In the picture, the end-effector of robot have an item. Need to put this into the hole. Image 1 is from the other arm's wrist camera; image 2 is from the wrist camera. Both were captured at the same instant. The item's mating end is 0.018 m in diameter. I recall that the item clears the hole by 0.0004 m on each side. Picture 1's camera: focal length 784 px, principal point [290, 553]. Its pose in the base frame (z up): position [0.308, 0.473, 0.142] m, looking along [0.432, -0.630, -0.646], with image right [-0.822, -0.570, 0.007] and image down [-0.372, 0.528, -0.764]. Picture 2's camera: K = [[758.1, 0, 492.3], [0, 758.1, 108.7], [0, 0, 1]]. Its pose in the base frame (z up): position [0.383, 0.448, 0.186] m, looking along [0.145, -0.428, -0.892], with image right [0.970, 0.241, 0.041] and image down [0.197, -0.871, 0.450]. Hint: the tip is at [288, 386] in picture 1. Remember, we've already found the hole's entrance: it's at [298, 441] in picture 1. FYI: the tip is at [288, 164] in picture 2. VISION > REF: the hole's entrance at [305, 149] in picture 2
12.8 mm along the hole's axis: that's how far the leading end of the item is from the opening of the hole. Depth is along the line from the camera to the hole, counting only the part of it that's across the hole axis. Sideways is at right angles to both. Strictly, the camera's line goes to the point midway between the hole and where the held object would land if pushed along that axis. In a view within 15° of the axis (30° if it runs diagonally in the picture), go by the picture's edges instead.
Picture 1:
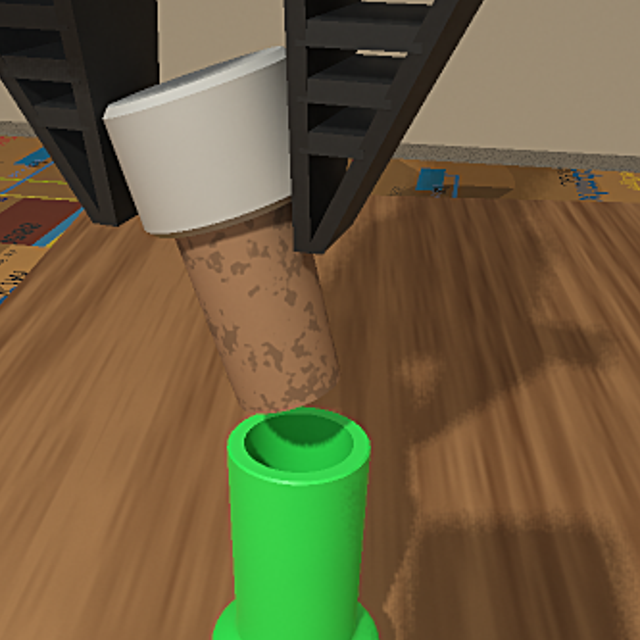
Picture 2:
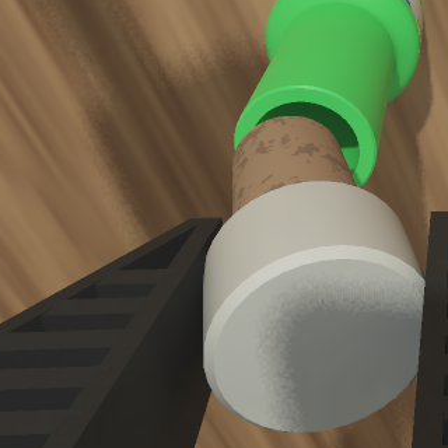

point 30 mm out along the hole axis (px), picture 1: [301, 267]
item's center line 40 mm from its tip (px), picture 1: [203, 106]
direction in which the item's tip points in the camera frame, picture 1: [0.27, 0.78, 0.56]
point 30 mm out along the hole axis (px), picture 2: [267, 256]
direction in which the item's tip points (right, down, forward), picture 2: [-0.33, -0.40, 0.86]
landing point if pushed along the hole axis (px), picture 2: [303, 126]
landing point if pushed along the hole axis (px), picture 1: [288, 455]
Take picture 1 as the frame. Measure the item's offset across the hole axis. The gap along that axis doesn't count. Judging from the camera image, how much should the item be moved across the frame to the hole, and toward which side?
1.7 mm toward the right
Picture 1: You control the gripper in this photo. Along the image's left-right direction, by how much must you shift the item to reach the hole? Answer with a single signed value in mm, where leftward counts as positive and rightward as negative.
-1.7 mm
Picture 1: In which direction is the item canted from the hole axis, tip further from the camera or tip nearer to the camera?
nearer
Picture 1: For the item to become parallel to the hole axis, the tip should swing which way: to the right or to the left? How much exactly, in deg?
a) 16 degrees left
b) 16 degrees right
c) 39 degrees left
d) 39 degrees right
a
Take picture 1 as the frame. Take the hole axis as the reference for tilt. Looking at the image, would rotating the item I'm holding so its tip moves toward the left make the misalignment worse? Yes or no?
No
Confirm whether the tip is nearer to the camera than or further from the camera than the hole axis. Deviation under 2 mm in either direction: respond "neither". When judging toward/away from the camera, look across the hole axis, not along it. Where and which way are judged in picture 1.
nearer
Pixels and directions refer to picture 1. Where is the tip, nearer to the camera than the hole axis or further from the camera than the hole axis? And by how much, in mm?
nearer, 4.3 mm
